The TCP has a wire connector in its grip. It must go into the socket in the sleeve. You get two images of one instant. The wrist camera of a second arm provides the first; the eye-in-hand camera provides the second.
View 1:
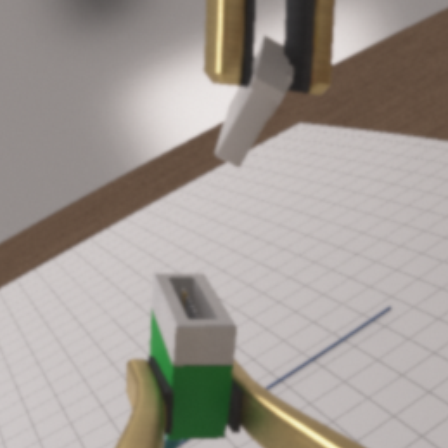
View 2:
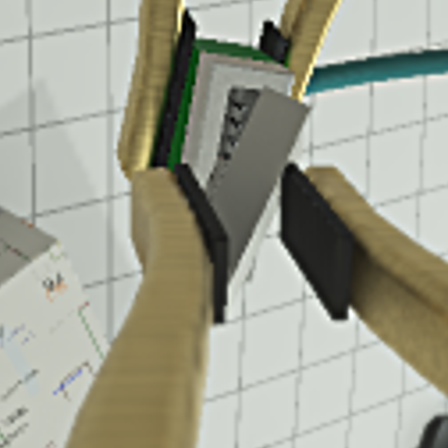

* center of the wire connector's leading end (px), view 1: [233, 135]
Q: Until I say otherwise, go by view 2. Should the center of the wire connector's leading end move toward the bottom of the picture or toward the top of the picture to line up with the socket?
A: down
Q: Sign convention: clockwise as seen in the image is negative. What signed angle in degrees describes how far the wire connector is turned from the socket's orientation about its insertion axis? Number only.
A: -16
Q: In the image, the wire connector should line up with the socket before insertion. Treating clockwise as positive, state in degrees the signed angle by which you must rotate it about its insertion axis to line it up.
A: -16°
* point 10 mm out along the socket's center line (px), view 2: [252, 193]
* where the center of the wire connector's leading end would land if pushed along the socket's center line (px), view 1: [224, 297]
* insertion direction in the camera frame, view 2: [0.01, -0.25, 0.97]
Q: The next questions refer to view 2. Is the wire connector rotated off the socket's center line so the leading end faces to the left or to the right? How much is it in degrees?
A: right, 16°
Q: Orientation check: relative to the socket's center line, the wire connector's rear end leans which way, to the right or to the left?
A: left
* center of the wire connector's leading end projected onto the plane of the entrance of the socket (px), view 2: [187, 164]
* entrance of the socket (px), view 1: [191, 296]
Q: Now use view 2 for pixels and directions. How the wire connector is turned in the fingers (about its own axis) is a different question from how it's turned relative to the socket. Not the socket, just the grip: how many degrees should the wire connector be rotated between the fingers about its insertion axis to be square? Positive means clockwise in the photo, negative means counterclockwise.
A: -28°
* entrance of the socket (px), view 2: [234, 174]
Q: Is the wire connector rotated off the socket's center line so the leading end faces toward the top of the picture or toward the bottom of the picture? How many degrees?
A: down, 26°
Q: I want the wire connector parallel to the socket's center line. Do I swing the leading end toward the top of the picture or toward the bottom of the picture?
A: up
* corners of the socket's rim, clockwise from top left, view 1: [167, 277], [194, 277], [218, 319], [188, 319]
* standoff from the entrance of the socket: 32.2 mm
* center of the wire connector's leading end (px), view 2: [244, 231]
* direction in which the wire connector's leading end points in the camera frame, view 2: [0.28, 0.22, 0.94]
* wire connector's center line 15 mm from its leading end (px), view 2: [239, 204]
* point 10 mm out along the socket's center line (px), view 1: [194, 248]
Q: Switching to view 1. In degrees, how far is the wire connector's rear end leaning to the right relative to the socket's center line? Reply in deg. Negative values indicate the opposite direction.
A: 24
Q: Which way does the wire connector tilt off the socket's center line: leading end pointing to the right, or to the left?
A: left
